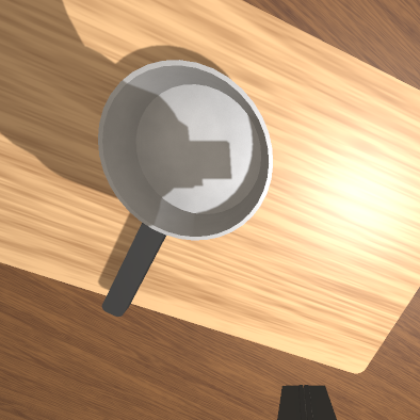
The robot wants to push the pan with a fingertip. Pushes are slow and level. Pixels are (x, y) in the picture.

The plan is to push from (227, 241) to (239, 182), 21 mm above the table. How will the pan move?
It slides, and turns counterclockwise by about 25° (seen from above).
